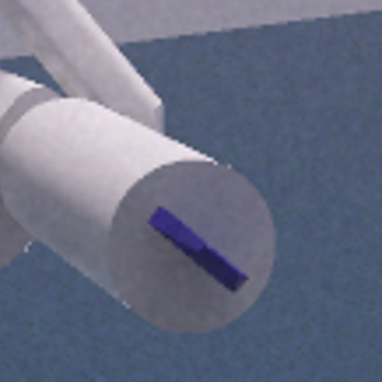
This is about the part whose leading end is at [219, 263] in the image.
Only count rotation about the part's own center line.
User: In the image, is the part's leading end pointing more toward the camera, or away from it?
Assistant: Toward
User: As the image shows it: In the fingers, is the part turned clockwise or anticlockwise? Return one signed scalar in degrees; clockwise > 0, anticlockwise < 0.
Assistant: -13
